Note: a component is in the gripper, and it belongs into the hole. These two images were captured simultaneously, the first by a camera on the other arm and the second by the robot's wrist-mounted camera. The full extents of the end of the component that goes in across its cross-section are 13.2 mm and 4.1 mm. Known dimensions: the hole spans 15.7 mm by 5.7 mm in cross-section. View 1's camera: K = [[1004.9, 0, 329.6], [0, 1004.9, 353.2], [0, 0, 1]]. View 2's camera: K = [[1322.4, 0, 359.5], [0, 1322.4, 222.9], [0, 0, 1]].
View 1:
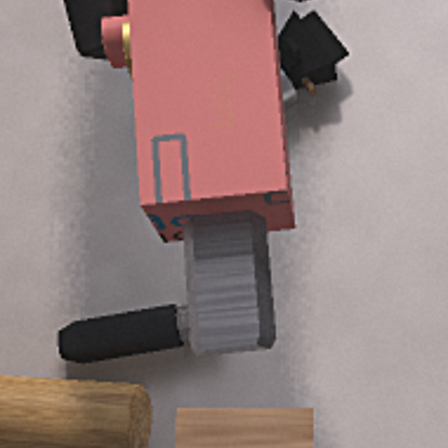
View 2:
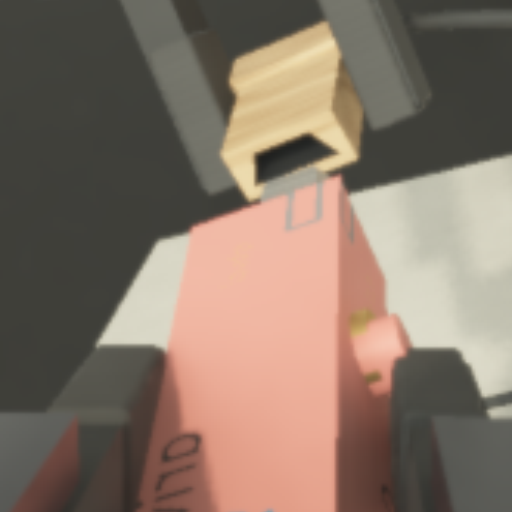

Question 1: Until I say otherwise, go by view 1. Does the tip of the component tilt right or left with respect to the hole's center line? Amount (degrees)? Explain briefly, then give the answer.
Tip at [232, 350]
50 mm back along its center line: [208, 47]
If it were straight, that would be at [238, 53]
The difference has a component of 29.4 px left
At about 6.23 px/mm, that's 29.4 / 6.23 = 4.7 mm
Its rear end leans asin(4.7 / 50) = 5° that way, so its tip points right
=> Right, 5°
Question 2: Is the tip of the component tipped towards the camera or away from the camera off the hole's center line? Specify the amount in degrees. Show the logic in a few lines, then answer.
Tip at [232, 350]
50 mm back along its center line: [208, 47]
If it were straight, that would be at [238, 53]
The difference has a component of 5.6 px towards the camera
At about 3.37 px/mm, that's 5.6 / 3.37 = 1.7 mm
Its rear end leans asin(1.7 / 50) = 2° that way, so its tip points away from the camera
=> Away, 2°
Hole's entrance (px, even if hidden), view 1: [246, 413]
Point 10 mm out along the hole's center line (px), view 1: [247, 348]
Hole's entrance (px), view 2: [289, 156]
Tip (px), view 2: [295, 183]
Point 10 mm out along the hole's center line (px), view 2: [282, 190]
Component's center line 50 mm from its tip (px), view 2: [280, 377]
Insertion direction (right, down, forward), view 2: [0.06, -0.55, 0.83]
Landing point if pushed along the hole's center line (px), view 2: [301, 151]
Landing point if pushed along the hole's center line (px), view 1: [231, 413]
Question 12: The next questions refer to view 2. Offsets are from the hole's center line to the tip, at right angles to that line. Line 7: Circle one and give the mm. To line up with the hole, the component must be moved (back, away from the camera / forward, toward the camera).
Back, away from the camera, 1.4 mm
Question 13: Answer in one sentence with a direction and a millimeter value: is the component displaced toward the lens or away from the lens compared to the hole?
It is displaced 1.4 mm toward the lens.
